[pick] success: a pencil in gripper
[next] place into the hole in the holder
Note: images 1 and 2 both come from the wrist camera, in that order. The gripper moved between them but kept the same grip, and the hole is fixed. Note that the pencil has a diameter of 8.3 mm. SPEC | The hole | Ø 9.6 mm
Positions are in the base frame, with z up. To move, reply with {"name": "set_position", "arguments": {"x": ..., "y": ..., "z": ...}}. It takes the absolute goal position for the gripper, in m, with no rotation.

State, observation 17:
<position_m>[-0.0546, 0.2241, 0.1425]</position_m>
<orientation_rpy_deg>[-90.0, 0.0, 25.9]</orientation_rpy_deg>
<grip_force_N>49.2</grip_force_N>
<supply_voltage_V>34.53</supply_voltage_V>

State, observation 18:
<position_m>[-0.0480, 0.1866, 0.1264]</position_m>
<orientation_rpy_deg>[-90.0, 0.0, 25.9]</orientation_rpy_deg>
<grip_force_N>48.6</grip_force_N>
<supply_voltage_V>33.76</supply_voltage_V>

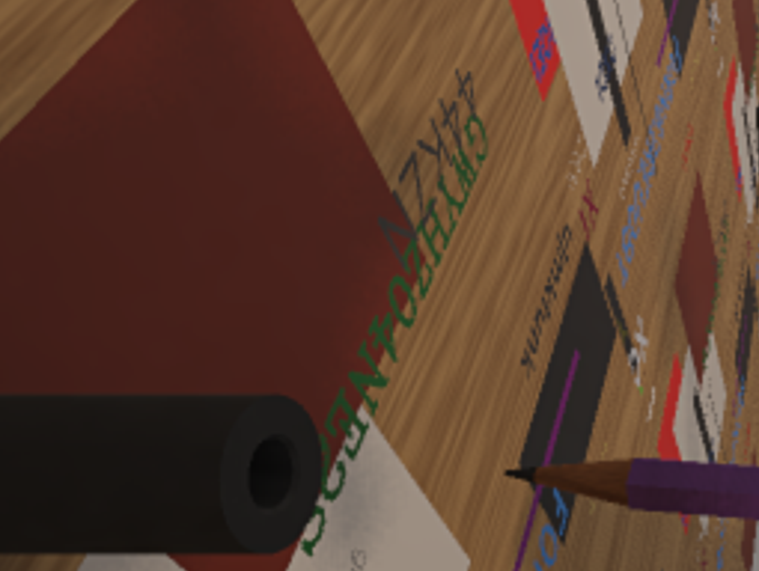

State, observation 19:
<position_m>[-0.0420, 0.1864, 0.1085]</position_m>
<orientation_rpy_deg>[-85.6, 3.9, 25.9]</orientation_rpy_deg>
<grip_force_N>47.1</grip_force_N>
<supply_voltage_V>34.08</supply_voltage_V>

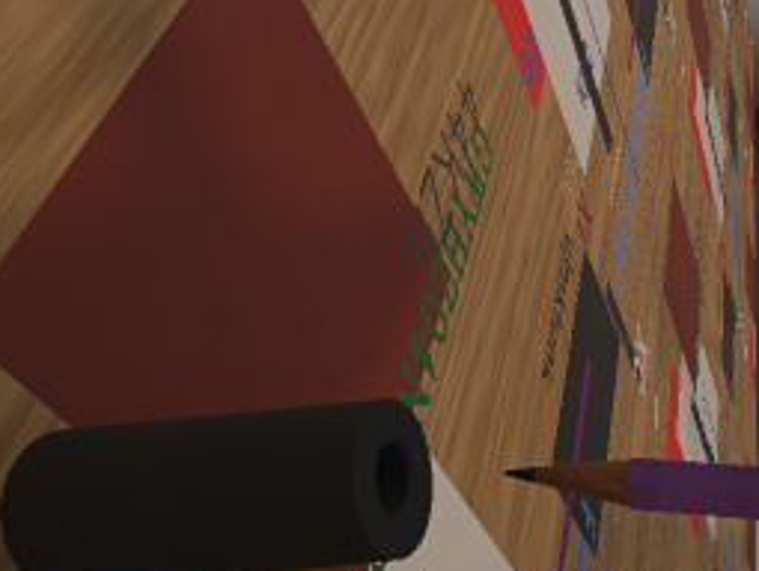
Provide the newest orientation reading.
[-85.6, 3.9, 25.9]

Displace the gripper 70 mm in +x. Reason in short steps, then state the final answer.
Now at [-0.0420, 0.1864, 0.1085]
Move by [0.0700, 0.0000, 0.0000]
x: -0.0420 + 0.0700 = 0.0280
y: 0.1864 + 0.0000 = 0.1864
z: 0.1085 + 0.0000 = 0.1085
Final answer: {"name": "set_position", "arguments": {"x": 0.0280, "y": 0.1864, "z": 0.1085}}
